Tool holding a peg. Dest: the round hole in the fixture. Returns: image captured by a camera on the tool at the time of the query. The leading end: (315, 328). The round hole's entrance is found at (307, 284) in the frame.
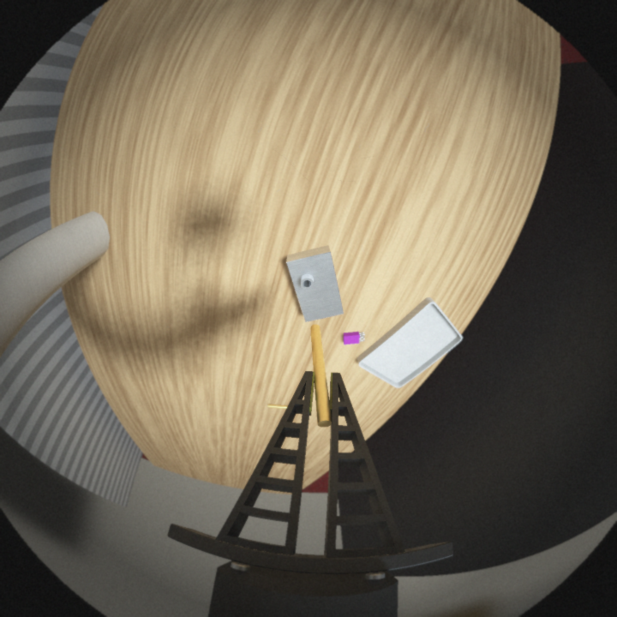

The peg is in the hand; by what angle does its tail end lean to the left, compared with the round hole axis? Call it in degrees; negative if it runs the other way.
-1

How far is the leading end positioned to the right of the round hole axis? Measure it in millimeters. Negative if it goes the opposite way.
+4.1

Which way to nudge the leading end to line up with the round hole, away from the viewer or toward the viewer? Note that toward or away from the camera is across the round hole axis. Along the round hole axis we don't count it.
away

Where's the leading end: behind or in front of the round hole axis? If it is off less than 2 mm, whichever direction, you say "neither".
in front
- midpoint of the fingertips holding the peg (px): (322, 376)
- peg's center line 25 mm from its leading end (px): (317, 354)
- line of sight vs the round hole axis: 27°
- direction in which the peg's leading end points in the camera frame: [-0.05, -0.54, 0.84]
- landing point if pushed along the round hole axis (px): (310, 274)
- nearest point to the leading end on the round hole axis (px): (309, 340)
